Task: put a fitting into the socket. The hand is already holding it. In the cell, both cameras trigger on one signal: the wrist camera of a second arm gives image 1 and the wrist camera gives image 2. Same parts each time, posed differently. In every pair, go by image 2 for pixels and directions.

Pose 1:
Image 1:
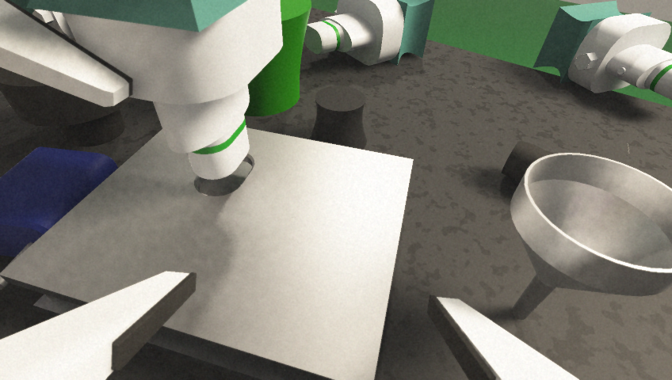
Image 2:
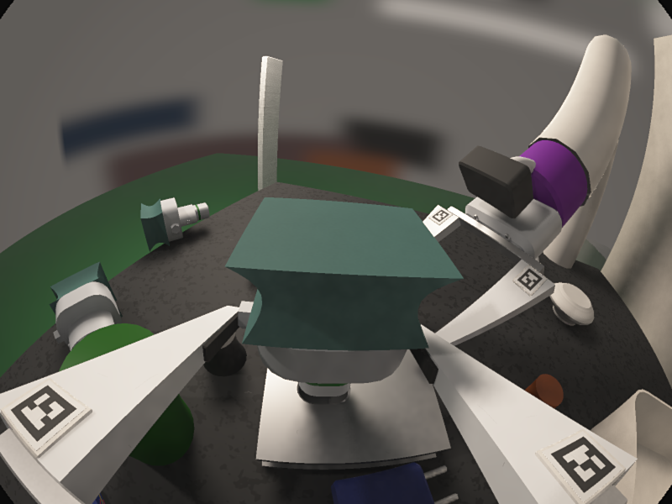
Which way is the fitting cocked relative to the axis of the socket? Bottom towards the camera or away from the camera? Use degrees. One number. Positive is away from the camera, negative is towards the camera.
0

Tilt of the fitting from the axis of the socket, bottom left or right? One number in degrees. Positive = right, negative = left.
0

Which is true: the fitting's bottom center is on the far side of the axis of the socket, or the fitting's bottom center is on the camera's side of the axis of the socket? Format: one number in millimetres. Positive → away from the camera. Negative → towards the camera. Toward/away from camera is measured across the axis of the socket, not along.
0.0

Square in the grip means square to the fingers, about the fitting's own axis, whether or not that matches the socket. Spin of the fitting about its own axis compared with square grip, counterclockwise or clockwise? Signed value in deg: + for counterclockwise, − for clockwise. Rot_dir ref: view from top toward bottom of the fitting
4

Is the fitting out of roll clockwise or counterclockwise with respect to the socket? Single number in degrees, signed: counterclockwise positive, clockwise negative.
0
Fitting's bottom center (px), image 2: (324, 382)
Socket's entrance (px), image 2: (323, 388)
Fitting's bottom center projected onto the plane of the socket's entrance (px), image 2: (323, 388)
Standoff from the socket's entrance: 7.2 mm

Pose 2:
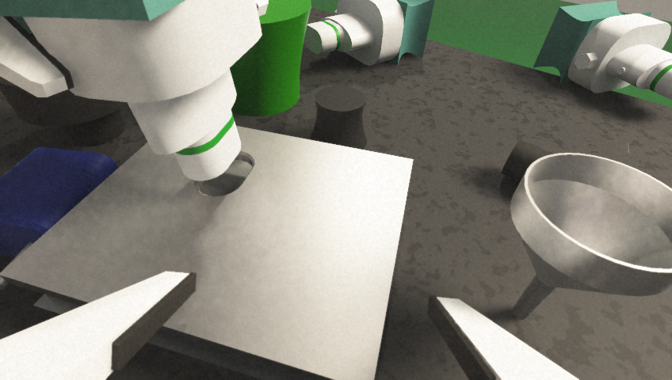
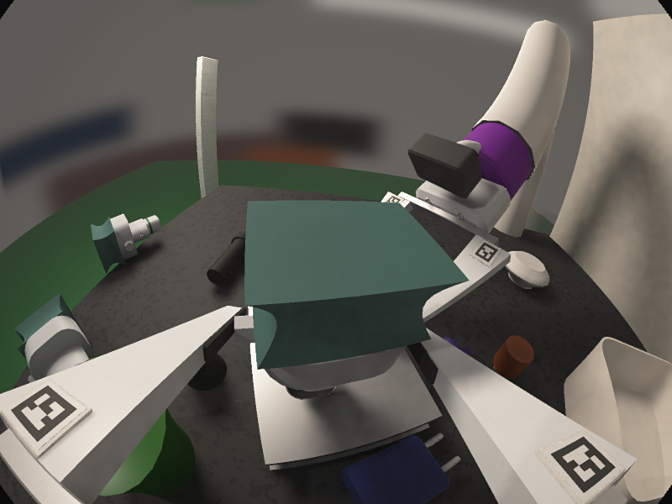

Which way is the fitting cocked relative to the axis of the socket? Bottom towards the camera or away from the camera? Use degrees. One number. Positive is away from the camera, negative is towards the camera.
4

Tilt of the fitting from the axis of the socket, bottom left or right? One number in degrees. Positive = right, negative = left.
-3

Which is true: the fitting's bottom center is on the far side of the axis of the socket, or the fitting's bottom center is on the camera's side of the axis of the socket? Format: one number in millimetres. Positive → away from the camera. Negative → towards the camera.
-0.3

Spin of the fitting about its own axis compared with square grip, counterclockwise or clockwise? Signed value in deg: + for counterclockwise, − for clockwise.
18

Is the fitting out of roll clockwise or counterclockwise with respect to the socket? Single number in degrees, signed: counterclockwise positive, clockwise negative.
0
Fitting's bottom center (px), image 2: (318, 376)
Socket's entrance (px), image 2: (311, 382)
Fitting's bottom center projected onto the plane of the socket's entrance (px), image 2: (317, 383)
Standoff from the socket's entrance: 9.3 mm

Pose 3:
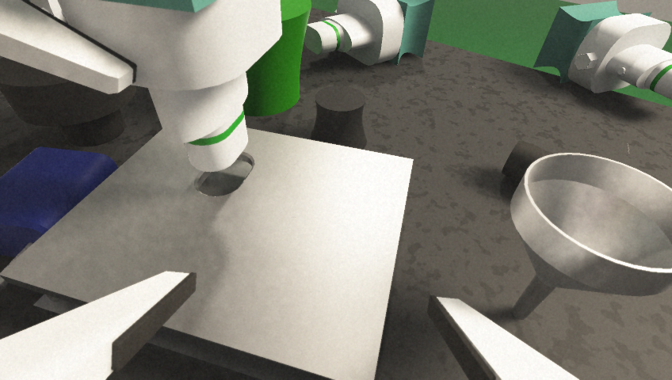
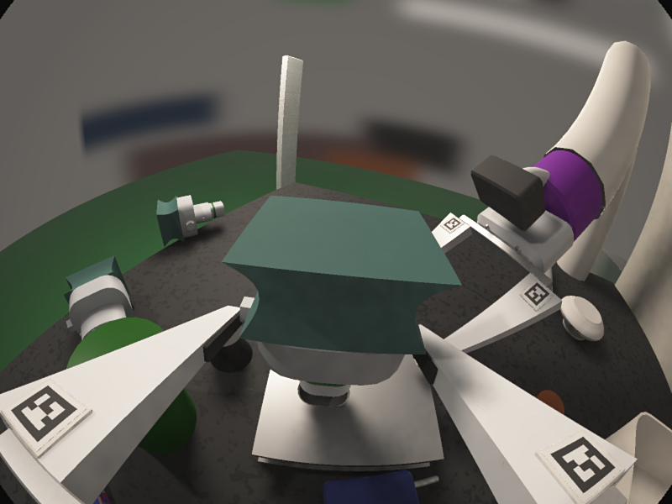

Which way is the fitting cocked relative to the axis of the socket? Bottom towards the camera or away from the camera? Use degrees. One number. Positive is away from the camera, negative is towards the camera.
0

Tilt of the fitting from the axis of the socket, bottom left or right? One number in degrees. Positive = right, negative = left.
0

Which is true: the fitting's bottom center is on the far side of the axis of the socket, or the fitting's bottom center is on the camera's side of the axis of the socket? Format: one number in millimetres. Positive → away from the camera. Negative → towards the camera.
0.0

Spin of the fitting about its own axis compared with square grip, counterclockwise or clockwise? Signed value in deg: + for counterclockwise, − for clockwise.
0

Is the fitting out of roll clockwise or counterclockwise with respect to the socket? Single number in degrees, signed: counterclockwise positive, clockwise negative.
0
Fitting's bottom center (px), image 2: (325, 382)
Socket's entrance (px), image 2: (323, 391)
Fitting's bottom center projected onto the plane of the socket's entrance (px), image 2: (323, 391)
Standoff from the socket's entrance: 11.0 mm

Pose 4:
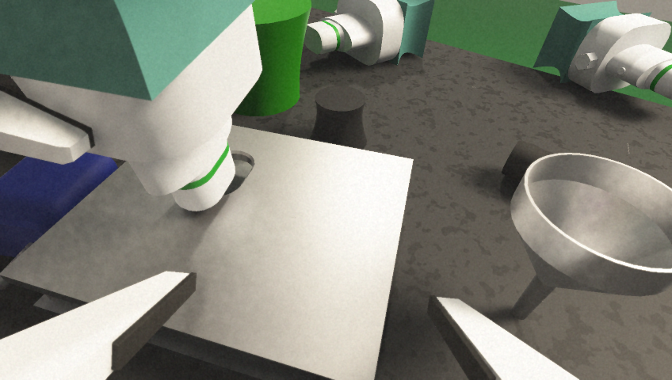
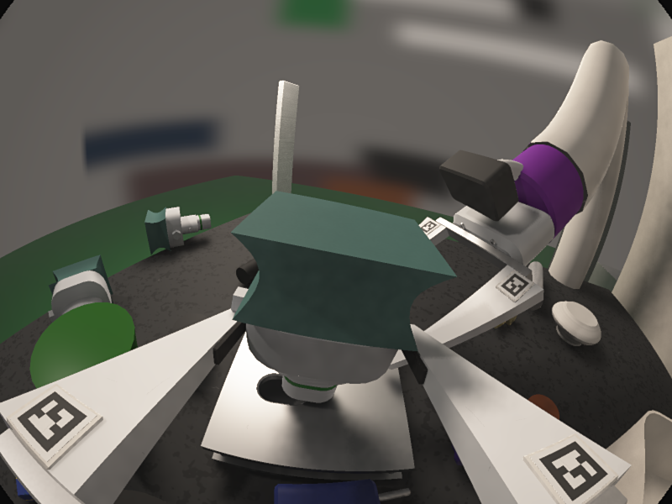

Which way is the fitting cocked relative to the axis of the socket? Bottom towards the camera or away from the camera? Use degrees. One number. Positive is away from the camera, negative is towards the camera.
1

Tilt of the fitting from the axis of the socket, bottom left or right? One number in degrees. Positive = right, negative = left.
-6

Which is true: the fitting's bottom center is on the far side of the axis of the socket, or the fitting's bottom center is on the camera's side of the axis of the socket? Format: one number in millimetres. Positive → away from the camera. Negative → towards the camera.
-2.0

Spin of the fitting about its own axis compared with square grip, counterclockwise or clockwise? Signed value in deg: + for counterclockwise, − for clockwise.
0

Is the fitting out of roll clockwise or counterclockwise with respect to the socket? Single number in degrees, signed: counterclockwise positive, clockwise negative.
0
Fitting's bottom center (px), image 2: (308, 387)
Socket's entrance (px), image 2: (283, 388)
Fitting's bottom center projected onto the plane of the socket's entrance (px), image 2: (307, 392)
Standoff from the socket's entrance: 4.3 mm

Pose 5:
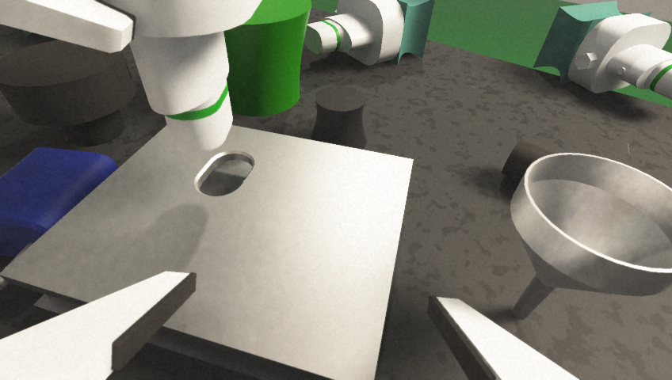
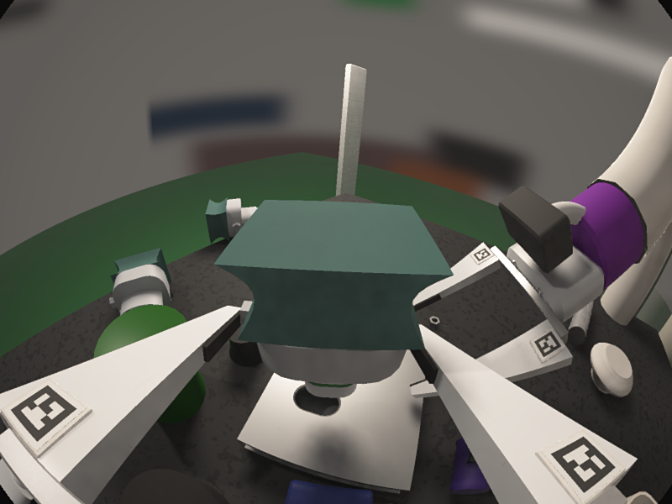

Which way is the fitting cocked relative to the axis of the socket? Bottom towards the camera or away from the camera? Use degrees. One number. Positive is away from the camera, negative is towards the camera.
-1

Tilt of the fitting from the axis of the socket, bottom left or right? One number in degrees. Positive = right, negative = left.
2

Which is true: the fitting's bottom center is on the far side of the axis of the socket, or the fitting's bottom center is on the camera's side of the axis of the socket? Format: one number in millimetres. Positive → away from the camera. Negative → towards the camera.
-1.3

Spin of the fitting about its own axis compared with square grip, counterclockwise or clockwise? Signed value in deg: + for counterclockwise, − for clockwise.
0

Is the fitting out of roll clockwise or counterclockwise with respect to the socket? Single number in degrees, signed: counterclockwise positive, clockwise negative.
15
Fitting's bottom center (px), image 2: (330, 383)
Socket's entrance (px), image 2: (317, 399)
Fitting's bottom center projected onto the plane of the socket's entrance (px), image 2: (328, 402)
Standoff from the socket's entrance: 24.8 mm

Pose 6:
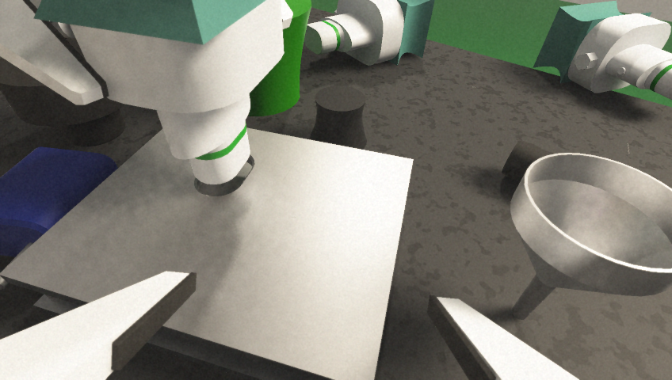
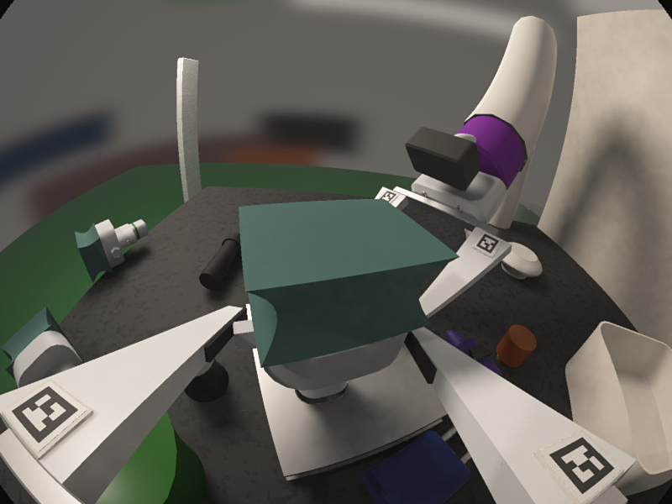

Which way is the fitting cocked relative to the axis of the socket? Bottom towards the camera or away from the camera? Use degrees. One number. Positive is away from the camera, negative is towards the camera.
0

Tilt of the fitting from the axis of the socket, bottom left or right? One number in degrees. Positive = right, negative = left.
0

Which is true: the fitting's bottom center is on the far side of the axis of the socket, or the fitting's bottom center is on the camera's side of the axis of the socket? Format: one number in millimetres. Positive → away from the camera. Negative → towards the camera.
-0.1

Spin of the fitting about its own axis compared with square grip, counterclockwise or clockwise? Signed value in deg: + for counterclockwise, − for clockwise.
23

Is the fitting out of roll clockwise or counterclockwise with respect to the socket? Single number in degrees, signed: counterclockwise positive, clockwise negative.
0
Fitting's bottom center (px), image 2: (322, 382)
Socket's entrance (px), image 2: (321, 386)
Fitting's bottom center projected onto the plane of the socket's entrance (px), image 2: (321, 386)
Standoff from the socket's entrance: 4.6 mm
